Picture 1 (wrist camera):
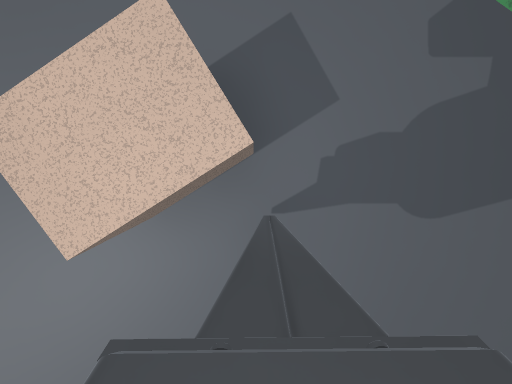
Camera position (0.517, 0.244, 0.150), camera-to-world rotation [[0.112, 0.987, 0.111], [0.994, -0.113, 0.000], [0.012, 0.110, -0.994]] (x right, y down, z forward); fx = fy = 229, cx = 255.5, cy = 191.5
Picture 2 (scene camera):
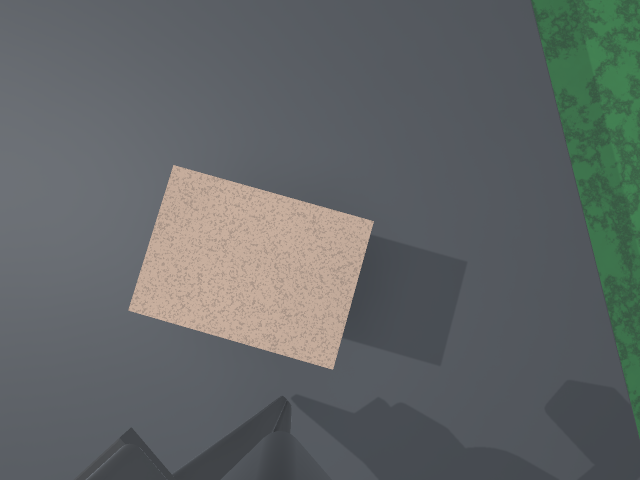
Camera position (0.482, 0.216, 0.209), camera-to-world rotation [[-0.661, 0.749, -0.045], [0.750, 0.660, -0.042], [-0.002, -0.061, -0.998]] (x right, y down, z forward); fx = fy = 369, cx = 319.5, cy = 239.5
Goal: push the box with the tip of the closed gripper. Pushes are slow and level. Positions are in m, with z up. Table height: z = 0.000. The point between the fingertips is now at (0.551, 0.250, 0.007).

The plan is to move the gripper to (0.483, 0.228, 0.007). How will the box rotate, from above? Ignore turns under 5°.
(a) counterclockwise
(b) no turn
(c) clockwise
a

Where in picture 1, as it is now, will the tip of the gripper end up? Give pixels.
(220, 112)

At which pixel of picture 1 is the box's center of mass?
(153, 142)
